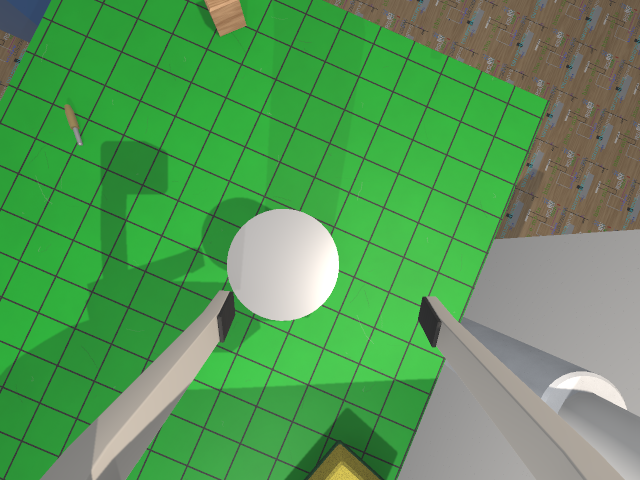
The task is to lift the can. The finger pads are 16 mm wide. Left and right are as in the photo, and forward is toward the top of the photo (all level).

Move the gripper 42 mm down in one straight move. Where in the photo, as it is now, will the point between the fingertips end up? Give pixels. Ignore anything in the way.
[324, 294]

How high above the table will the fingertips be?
90 mm

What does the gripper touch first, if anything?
The can

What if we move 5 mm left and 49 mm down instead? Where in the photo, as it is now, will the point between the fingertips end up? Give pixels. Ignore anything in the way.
[317, 293]

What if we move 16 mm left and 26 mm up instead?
[295, 316]
